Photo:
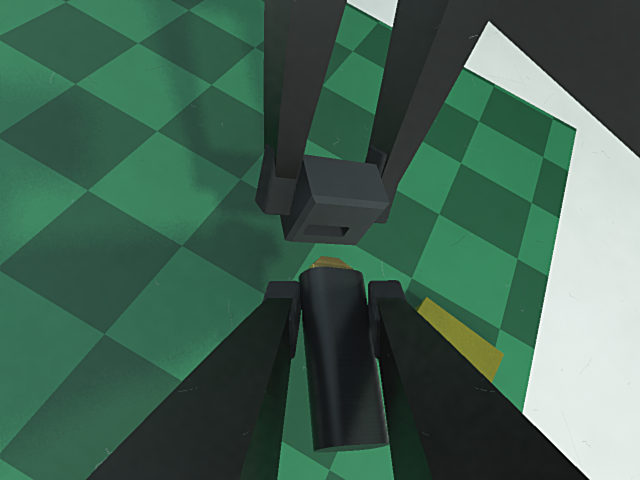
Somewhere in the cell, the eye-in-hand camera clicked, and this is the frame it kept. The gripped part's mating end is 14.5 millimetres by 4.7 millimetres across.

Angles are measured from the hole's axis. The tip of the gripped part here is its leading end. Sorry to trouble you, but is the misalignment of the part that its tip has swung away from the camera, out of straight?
No
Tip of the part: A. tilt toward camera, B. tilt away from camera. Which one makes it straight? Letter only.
B
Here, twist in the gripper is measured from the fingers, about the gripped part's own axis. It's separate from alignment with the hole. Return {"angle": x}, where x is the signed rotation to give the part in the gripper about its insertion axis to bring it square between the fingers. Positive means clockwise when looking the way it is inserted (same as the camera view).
{"angle": -27.0}
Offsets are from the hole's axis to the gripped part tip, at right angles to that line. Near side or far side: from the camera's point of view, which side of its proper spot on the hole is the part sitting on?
Near side
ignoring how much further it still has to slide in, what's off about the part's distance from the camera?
it's too close
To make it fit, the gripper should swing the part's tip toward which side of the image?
Left
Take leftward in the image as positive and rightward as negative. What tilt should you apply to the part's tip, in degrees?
6.2°
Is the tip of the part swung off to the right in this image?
Yes.
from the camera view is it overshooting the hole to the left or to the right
to the left
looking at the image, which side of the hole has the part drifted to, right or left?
left
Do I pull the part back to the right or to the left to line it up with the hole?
right
